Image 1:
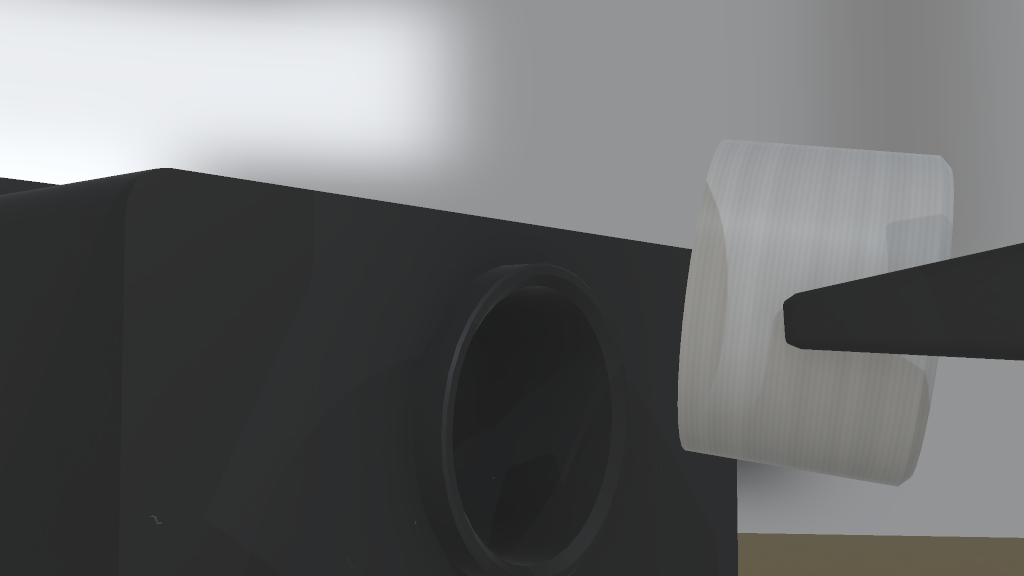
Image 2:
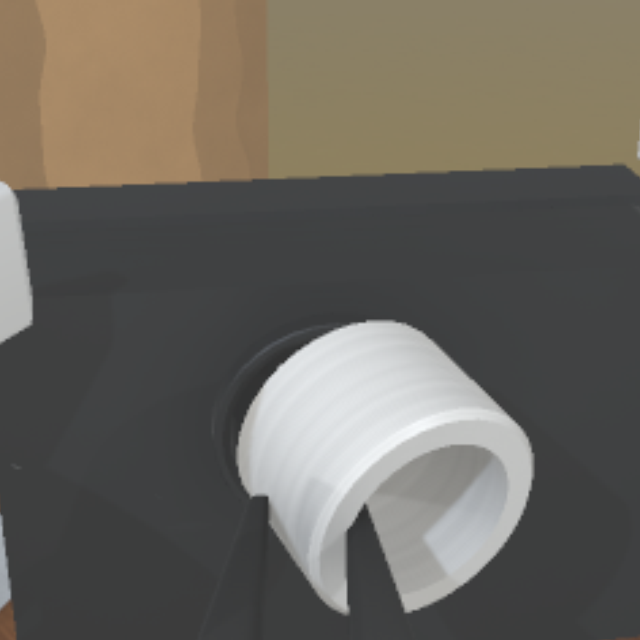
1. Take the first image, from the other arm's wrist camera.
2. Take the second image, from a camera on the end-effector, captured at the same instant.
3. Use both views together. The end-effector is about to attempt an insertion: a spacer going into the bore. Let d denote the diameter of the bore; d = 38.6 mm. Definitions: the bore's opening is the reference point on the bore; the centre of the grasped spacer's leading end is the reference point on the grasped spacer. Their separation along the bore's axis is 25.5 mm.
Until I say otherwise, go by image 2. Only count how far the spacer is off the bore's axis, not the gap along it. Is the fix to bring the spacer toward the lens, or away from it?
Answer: Away from the lens, 17.2 mm.
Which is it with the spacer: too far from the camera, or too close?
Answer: Too close to the camera, 17.2 mm.
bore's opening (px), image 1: (549, 424)
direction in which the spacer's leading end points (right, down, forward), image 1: [-0.94, -0.12, 0.31]
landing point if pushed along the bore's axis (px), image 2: (321, 352)
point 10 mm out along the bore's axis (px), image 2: (344, 462)
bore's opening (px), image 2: (335, 434)
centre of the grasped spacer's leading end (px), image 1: (707, 295)
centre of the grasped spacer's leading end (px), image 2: (345, 423)
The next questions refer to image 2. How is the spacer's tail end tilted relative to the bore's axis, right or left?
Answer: right
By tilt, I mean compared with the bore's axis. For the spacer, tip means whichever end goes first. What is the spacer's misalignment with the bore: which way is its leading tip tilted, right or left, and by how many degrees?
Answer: Left, 16 degrees
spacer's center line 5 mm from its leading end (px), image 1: (749, 300)
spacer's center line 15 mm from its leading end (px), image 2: (393, 480)
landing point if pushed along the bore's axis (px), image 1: (537, 300)
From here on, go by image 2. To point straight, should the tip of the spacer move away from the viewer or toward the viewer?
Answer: away
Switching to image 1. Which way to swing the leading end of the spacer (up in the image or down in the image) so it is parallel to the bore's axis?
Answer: down
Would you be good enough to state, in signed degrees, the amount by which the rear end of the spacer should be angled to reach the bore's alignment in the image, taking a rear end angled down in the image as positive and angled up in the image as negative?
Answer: -7°
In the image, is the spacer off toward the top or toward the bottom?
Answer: Top
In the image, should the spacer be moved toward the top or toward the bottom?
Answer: Bottom
